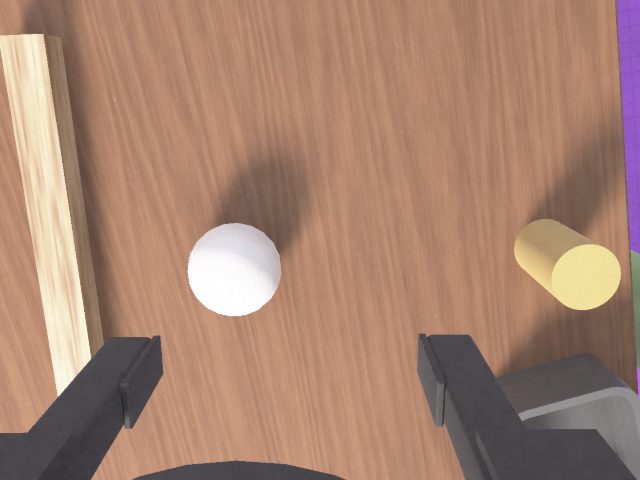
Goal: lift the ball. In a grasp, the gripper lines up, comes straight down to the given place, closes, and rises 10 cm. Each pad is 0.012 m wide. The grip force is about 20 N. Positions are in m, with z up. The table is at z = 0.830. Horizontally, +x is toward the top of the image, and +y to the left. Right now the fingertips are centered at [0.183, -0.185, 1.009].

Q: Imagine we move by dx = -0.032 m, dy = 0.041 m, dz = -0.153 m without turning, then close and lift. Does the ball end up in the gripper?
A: Yes
